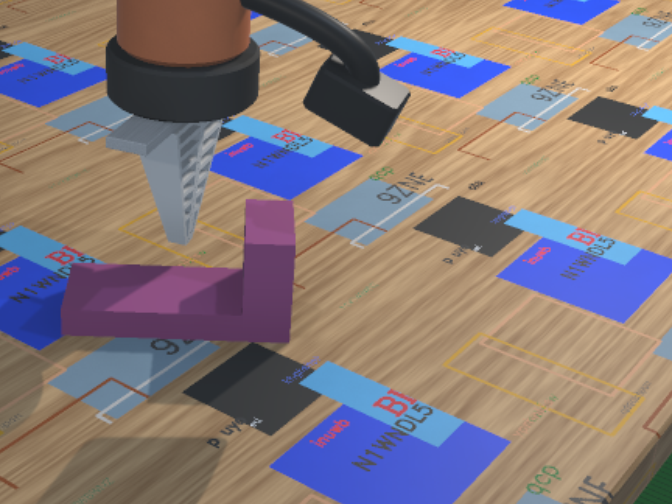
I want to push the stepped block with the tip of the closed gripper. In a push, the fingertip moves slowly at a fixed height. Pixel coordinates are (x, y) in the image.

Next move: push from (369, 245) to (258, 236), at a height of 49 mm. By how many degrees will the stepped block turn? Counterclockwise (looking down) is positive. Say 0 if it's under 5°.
0
